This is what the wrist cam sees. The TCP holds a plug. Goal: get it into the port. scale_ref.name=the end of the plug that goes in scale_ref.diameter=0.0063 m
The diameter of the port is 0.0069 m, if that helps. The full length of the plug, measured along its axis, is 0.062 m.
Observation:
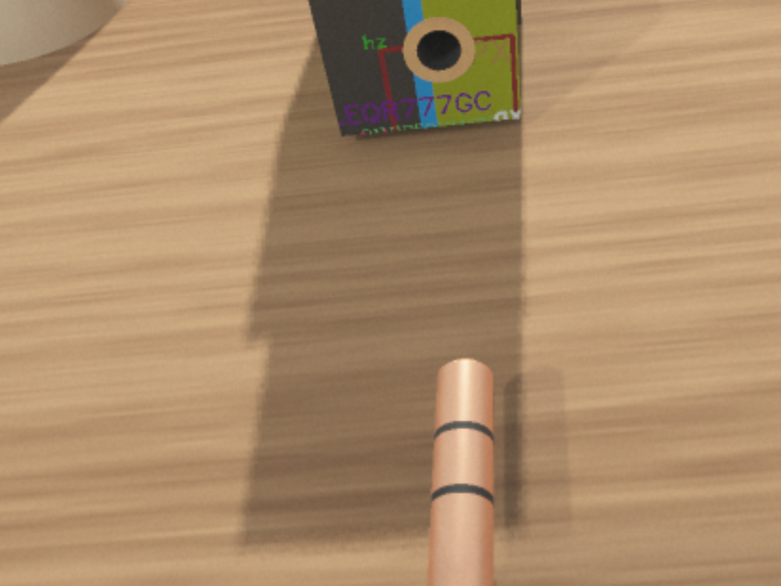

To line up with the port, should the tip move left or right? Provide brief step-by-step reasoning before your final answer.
Tip at [465, 370], port at [439, 50]
Gap along the axis ≈ 58.6 mm
Pushed straight in, it lands at [452, 75]
Its miss has a component of 13.0 px right
Scale that way ≈ 6.44 px/mm
Offset = 13.0 / 6.44 = 2.0 mm
=> left
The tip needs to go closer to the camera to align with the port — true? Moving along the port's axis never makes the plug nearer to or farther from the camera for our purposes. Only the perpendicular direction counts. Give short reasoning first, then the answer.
Tip at [465, 370], port at [439, 50]
Gap along the axis ≈ 58.6 mm
Pushed straight in, it lands at [452, 75]
Its miss has a component of 25.6 px farther from the camera
Scale that way ≈ 5.77 px/mm
Offset = 25.6 / 5.77 = 4.4 mm
=> yes
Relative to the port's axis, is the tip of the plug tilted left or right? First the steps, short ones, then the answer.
Tip at [465, 370]
20 mm back along its center line: [461, 530]
If it were straight, that would be at [472, 530]
The difference has a component of 10.5 px left
At about 10.07 px/mm, that's 10.5 / 10.07 = 1.0 mm
Its rear end leans asin(1.0 / 20) = 3° that way, so its tip points right
=> right
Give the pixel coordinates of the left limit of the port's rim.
[416, 51]
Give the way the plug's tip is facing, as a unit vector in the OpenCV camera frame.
[0.04, -0.79, 0.62]
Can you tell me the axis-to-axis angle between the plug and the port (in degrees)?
3
